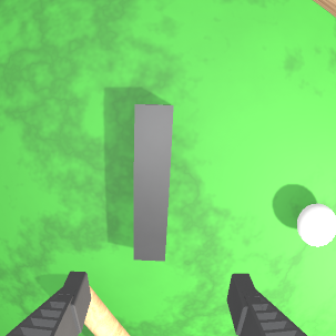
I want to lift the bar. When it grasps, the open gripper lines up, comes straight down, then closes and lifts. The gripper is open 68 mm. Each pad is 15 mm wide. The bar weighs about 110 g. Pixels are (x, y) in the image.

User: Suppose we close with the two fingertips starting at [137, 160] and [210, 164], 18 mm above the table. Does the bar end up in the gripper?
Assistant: No
